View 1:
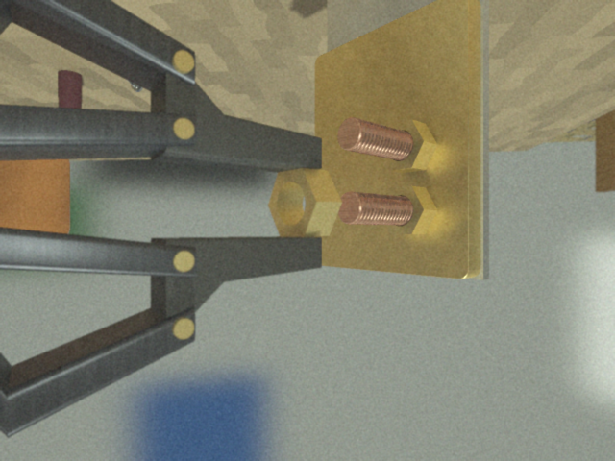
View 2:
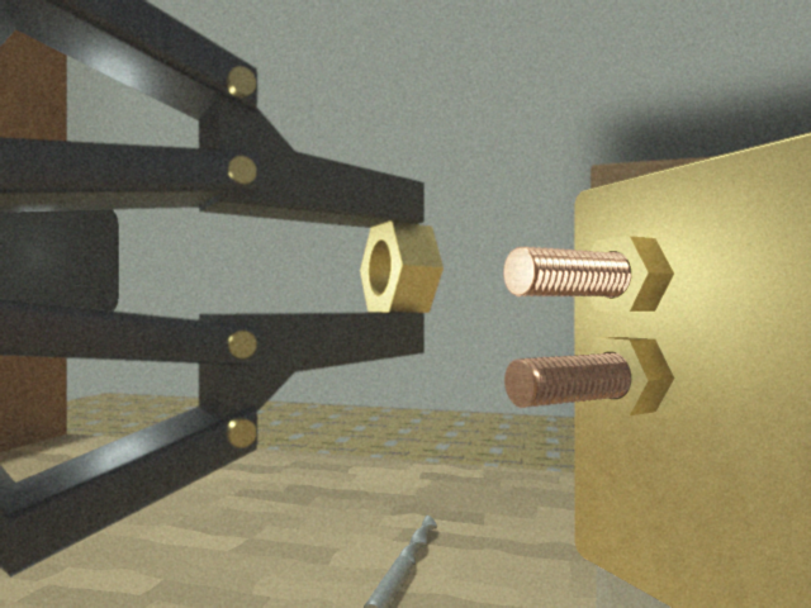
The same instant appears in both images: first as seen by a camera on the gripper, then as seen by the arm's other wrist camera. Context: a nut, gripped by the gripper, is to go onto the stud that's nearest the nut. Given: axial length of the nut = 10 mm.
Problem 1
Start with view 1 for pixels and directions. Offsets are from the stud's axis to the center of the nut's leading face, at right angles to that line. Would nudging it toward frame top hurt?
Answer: Yes
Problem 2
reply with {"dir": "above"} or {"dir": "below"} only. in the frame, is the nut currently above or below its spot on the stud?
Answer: {"dir": "above"}
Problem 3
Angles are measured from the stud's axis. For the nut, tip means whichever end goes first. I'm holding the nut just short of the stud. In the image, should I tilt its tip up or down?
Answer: Down
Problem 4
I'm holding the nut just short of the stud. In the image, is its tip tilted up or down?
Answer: Up
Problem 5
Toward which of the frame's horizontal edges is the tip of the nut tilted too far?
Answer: Toward the top edge
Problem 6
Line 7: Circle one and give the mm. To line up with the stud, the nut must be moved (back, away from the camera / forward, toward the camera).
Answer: Back, away from the camera, 7.5 mm
